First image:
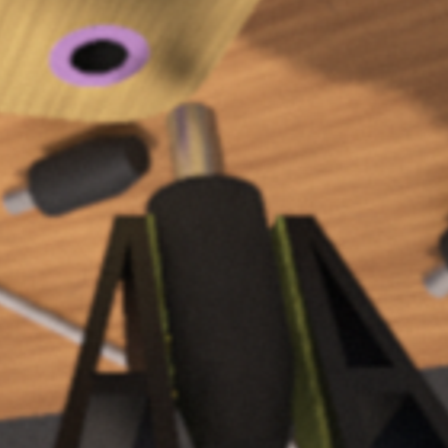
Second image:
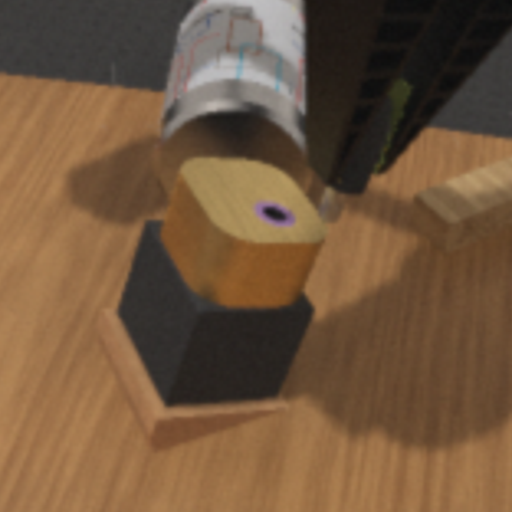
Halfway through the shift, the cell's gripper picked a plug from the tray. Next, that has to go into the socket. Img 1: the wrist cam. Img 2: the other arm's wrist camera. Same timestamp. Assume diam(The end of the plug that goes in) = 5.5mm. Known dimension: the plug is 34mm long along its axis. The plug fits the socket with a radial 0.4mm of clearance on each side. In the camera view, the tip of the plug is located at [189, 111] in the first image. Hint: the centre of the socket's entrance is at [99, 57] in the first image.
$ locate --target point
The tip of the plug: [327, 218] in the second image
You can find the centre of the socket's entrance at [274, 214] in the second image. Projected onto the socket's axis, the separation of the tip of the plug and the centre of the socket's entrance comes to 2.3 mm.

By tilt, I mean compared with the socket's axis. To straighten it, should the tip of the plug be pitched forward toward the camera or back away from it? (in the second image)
The tip should be pitched forward toward the camera.

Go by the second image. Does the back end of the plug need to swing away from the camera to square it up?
Yes

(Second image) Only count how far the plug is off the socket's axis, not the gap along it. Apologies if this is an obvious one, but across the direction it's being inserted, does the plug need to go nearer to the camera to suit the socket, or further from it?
nearer

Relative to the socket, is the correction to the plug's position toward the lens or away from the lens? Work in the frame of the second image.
Toward the lens
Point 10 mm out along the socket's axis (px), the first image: [110, 140]
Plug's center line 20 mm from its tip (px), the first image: [217, 292]
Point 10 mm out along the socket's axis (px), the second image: [289, 178]
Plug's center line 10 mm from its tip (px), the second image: [340, 184]
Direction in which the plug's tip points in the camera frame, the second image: [-0.34, 0.78, 0.53]
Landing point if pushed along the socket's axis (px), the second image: [323, 226]
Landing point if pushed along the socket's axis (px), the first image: [185, 93]
